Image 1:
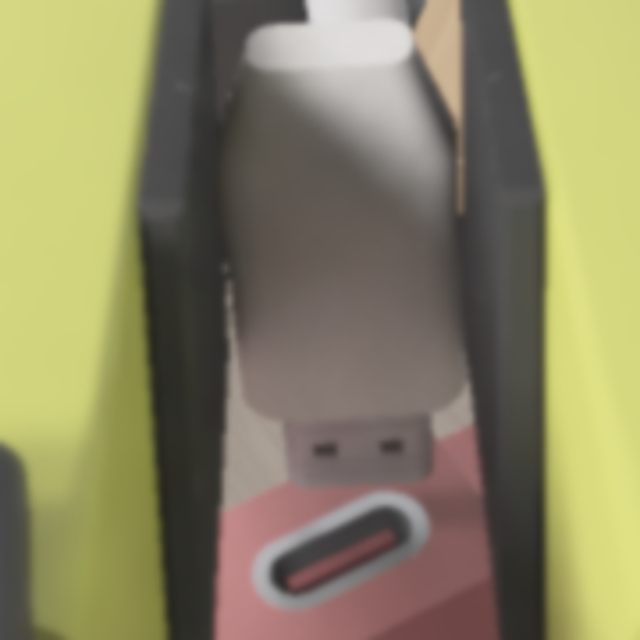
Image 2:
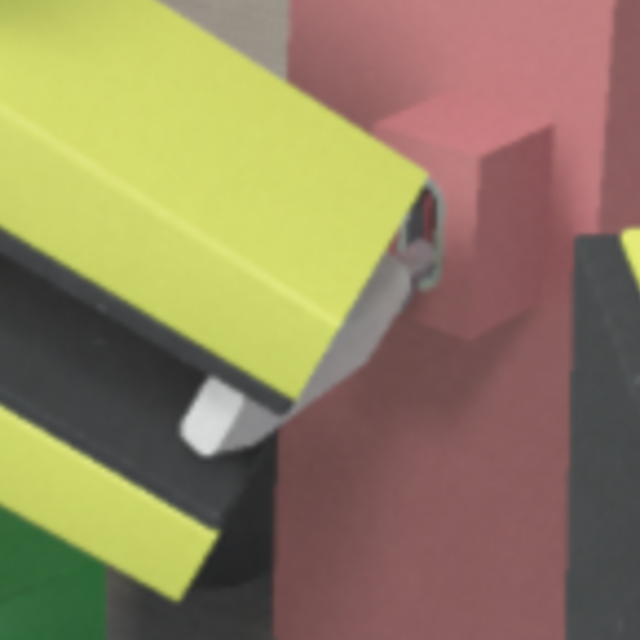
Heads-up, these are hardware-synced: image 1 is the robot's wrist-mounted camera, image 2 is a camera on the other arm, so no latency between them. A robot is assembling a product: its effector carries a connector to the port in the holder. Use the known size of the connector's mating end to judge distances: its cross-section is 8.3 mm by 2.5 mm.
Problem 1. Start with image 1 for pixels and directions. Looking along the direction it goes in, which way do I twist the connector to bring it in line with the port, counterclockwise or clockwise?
Twist it 28° counterclockwise.
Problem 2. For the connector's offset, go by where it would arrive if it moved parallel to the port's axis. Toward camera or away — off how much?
3 mm away from the camera.
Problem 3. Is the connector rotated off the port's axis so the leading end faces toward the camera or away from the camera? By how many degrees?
7 degrees toward
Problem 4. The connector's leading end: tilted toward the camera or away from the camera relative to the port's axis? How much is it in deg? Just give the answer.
7 degrees toward
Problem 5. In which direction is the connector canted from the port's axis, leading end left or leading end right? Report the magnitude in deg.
1 degree right
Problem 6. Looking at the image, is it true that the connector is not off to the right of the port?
No
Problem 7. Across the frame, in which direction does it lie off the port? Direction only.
right
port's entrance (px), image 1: (341, 550)
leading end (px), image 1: (361, 472)
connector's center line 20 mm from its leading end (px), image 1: (341, 207)
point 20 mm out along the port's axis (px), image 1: (327, 328)
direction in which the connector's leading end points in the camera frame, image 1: [0.04, 0.77, 0.64]
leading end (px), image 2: (410, 275)
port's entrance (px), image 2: (421, 232)
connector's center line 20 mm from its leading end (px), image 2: (285, 363)
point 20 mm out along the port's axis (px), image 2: (276, 301)
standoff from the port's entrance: 4 mm
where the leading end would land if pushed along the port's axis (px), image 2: (435, 262)
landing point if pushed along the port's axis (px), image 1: (362, 510)
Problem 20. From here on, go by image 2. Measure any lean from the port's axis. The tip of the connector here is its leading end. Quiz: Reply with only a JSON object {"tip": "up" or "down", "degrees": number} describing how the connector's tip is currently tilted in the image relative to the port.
{"tip": "up", "degrees": 6}
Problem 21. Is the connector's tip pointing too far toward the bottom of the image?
No
